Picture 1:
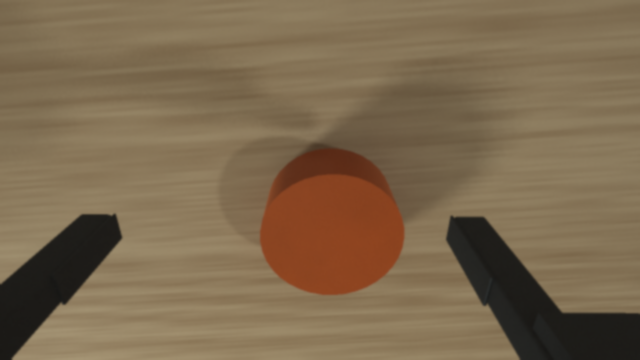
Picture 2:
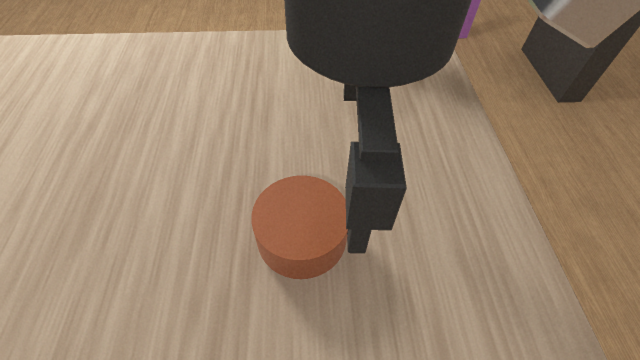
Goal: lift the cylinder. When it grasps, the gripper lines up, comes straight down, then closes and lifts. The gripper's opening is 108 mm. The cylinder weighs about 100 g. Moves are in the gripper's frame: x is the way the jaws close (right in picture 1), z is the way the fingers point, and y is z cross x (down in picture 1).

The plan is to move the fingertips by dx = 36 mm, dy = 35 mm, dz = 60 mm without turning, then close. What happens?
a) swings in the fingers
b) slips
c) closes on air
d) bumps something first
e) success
e

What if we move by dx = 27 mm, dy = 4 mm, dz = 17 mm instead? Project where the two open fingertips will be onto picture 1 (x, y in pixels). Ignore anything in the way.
[217, 210] and [501, 211]

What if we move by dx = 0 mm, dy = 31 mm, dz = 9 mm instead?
[149, 280] and [426, 281]

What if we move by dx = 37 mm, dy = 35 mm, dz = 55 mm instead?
[261, 225] and [471, 226]

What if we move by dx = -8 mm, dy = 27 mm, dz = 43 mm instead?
[161, 223] and [391, 225]

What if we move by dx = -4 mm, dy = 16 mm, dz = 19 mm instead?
[142, 234] and [415, 235]

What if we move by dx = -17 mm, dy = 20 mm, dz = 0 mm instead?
[83, 273] and [390, 274]
